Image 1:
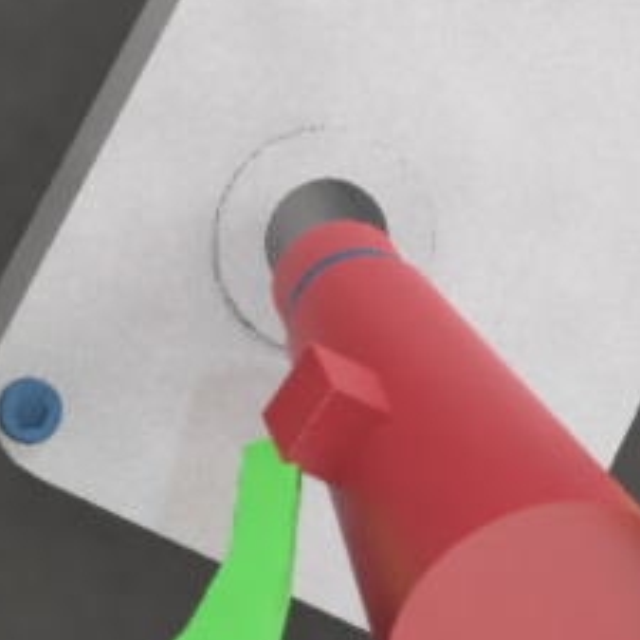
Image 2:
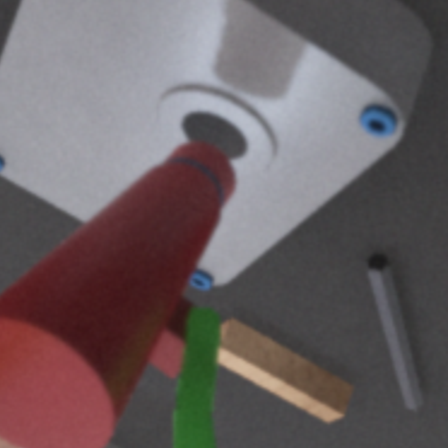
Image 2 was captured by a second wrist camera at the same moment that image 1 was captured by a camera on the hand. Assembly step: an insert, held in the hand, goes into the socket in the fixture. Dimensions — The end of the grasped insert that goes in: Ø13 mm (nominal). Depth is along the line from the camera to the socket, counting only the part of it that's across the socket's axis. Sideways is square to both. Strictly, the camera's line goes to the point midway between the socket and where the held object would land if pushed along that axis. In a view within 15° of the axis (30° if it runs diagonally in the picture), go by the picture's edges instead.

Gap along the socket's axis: 10.2 mm
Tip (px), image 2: (203, 172)
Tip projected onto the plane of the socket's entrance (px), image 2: (224, 129)
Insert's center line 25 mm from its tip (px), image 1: (410, 409)
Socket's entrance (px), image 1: (327, 242)
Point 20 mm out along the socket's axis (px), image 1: (387, 258)
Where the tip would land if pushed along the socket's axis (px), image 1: (307, 269)
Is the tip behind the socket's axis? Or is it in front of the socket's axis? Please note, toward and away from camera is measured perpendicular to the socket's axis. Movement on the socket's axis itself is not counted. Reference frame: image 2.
In front
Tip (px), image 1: (335, 278)
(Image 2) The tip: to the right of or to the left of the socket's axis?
Right
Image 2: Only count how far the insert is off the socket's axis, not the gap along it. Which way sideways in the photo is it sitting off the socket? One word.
right
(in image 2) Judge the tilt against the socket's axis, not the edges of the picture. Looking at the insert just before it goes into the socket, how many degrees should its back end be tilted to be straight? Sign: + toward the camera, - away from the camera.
-21°
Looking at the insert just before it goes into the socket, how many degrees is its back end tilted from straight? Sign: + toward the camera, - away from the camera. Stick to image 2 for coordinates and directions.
+21°
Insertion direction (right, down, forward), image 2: [0.31, -0.80, 0.52]
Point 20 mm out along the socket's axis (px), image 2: (171, 222)
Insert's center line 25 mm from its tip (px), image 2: (141, 251)
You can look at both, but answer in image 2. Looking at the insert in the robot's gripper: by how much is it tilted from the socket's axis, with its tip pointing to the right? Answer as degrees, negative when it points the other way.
7
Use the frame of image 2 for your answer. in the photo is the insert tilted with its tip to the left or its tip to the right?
right
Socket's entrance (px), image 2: (214, 136)
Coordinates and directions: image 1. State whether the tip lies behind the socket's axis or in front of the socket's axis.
In front
